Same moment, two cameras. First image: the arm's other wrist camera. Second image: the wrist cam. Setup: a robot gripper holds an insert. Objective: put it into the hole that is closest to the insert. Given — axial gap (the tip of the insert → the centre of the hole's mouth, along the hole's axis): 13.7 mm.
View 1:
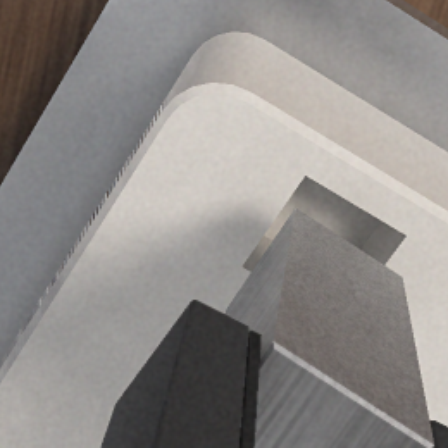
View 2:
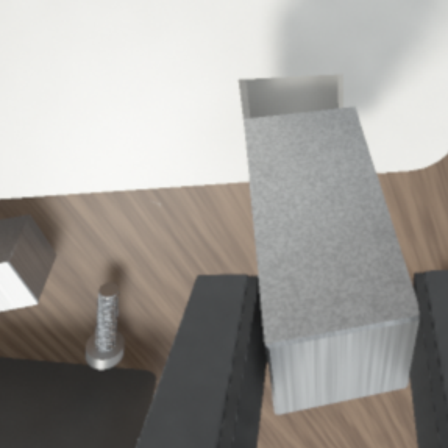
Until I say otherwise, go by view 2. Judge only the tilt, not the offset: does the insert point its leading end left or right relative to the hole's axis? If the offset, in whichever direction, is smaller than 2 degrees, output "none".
left

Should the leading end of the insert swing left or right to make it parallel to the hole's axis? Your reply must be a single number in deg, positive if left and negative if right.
-5.9

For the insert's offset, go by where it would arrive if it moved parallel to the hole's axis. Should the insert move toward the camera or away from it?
away

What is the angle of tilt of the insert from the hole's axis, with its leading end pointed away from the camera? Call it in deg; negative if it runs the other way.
-6.1

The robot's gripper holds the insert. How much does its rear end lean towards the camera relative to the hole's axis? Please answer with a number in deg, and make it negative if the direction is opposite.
-6.1

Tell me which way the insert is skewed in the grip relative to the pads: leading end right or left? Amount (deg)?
left, 10.5 degrees
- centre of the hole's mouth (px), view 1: x=323, y=251
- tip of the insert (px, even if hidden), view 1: x=314, y=291
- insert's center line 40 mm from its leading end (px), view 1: x=304, y=424
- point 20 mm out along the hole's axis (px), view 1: x=324, y=311
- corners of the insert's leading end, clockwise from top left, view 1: x=296, y=210, x=398, y=276, x=331, y=371, x=230, y=306
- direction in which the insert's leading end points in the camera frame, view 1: [0.05, -0.11, 0.99]
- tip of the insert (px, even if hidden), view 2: x=301, y=150
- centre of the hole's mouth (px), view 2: x=293, y=119
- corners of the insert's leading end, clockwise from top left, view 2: x=245, y=119, x=352, y=107, x=349, y=178, x=254, y=191
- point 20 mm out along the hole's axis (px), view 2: x=295, y=174
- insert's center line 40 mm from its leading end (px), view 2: x=334, y=317
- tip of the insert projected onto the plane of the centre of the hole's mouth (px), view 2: x=299, y=114
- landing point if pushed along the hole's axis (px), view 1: x=314, y=252
